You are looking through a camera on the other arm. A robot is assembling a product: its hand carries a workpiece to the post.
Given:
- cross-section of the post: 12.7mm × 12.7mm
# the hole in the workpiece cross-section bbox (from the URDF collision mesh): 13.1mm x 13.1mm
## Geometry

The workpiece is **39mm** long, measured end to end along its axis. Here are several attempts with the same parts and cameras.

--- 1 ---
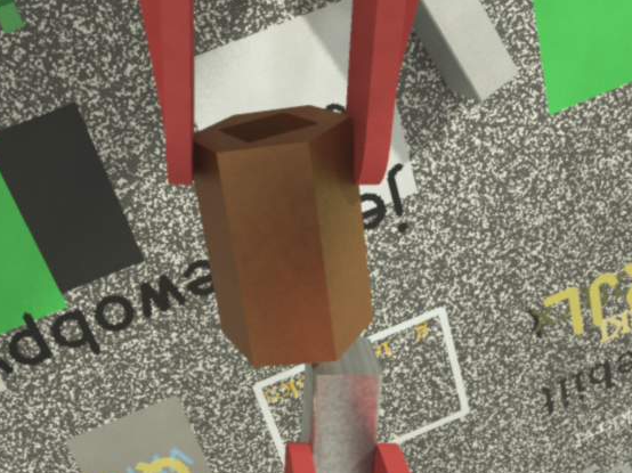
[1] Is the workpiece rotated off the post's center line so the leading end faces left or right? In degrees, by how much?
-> 10° right
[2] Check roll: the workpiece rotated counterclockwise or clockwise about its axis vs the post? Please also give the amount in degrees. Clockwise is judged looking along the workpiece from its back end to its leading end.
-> 23° counterclockwise
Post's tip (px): (343, 355)
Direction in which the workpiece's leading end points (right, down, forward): [0.16, 0.93, 0.32]

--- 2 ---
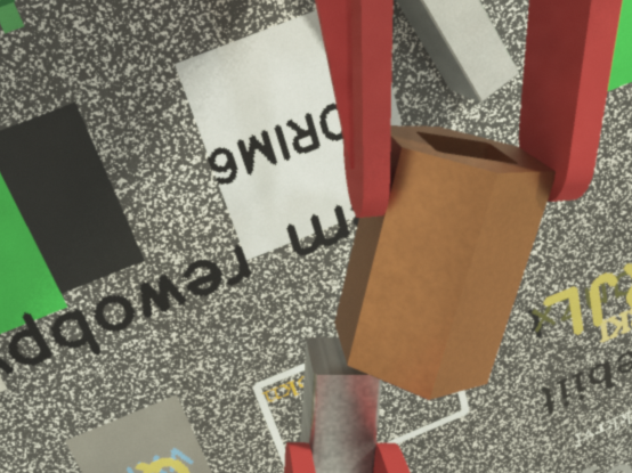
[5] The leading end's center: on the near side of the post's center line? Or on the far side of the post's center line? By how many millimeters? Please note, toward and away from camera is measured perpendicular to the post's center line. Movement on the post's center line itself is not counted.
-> 2.7 mm to the near side
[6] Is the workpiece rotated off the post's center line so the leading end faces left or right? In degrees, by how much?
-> 8° left
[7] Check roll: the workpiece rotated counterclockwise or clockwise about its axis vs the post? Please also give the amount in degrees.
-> 0°
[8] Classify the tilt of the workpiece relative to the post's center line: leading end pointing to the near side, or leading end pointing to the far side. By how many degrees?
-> 3° to the near side
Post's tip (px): (343, 355)
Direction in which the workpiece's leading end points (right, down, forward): [-0.16, 0.93, 0.32]

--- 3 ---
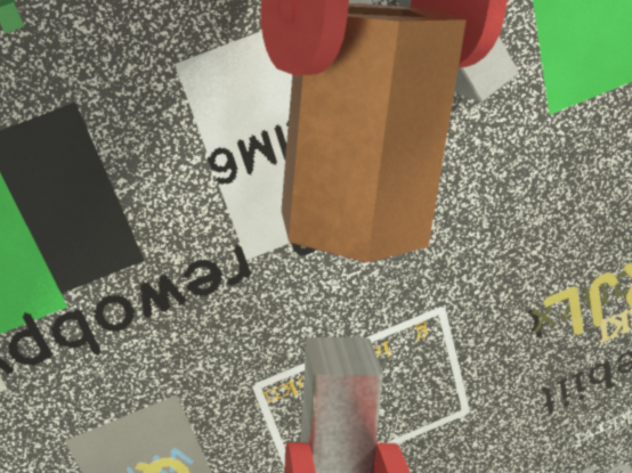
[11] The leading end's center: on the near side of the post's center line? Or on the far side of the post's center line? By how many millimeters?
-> 4.0 mm to the far side
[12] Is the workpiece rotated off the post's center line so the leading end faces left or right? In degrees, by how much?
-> 2° left
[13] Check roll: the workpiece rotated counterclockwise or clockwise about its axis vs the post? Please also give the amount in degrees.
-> 1° counterclockwise
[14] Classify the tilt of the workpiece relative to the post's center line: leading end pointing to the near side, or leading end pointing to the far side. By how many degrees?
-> 0°
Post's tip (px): (343, 355)
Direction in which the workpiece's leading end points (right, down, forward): [-0.05, 0.94, 0.35]

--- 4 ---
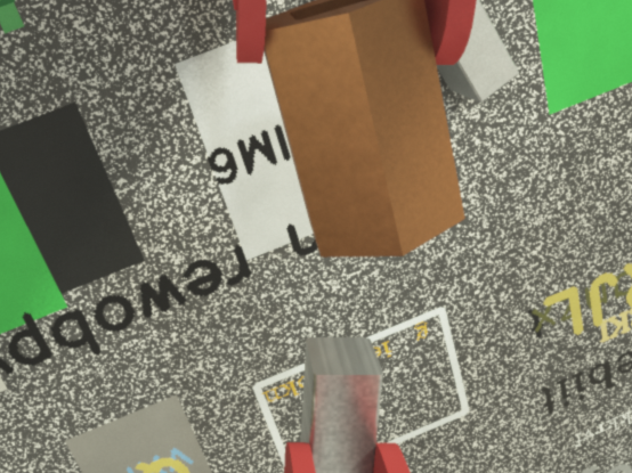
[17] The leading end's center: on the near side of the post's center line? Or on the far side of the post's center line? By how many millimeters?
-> 1.2 mm to the far side
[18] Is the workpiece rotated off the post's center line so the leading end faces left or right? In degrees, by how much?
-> 16° right
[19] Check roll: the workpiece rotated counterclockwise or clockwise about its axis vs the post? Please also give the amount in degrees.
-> 0°
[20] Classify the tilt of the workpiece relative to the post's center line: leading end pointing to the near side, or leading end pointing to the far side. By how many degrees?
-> 4° to the far side
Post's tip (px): (343, 355)
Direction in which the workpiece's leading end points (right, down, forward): [0.28, 0.90, 0.32]

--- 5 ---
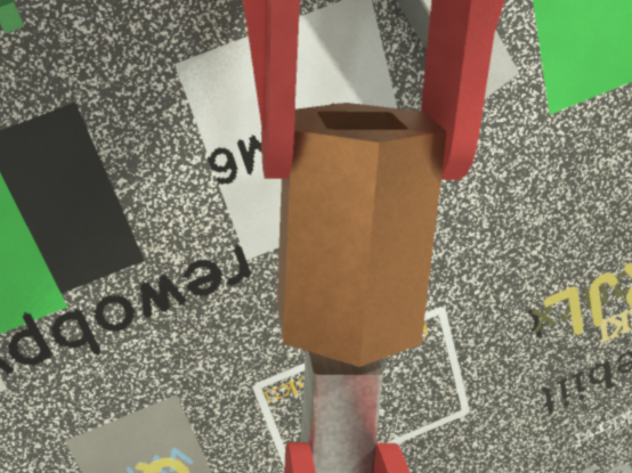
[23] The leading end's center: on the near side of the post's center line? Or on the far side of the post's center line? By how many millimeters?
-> 0.0 mm
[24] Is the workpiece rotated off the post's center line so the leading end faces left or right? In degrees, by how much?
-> 0°
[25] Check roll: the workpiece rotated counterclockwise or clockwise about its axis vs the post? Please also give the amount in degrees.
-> 0°
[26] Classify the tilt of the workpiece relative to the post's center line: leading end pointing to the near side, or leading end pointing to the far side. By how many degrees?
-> 0°
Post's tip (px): (343, 355)
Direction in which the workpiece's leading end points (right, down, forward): [-0.01, 0.94, 0.33]

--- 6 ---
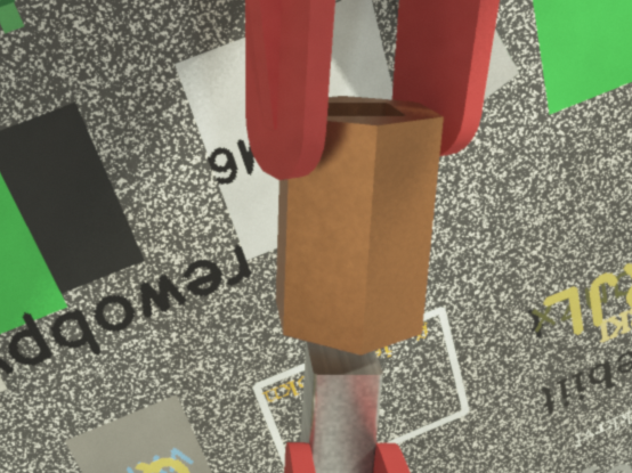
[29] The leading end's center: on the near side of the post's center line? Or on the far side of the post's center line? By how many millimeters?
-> 0.0 mm
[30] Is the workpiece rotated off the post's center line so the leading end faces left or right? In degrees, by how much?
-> 1° right
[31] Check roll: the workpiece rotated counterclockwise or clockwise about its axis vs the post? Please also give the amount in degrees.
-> 1° counterclockwise
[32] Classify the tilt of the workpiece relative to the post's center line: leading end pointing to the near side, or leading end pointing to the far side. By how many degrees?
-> 2° to the near side
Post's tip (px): (343, 355)
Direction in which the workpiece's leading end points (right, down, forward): [0.00, 0.96, 0.29]

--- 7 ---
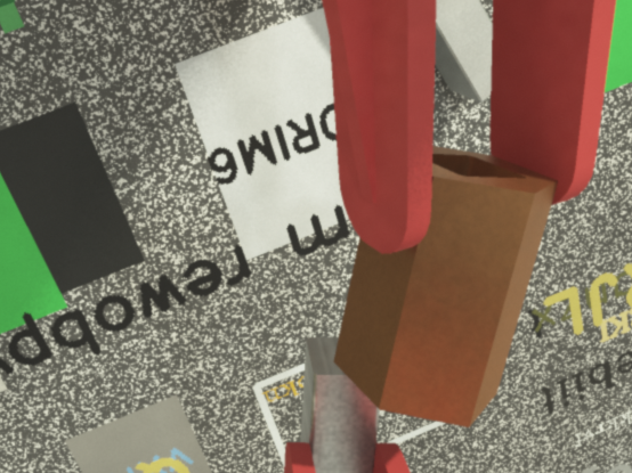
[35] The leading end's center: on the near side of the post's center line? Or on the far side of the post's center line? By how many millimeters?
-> 7.2 mm to the near side
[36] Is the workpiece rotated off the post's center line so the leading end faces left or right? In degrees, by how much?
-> 7° left
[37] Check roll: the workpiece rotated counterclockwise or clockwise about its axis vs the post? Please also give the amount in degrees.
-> 21° counterclockwise
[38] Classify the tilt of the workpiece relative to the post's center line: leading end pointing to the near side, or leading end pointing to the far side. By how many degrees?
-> 5° to the near side
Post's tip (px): (343, 355)
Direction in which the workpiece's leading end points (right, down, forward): [-0.14, 0.95, 0.28]

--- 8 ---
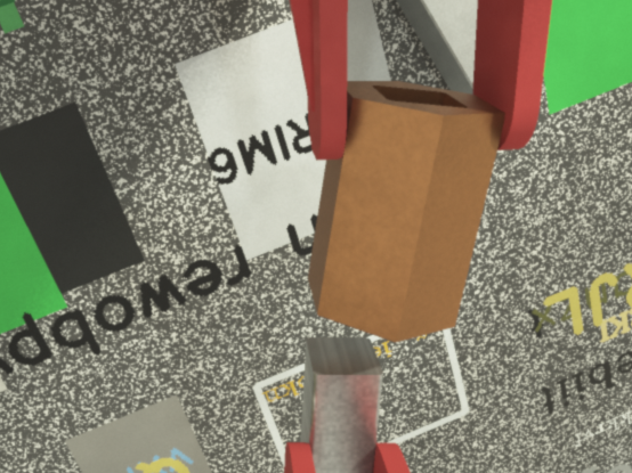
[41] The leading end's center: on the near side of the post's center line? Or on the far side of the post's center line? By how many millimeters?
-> 2.2 mm to the far side
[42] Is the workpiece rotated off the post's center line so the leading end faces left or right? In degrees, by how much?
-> 5° left
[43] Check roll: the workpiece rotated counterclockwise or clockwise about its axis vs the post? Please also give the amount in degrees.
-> 0°
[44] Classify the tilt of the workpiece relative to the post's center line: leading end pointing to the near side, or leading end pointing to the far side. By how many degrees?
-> 1° to the near side
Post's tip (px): (343, 355)
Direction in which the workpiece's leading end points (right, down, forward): [-0.10, 0.94, 0.33]
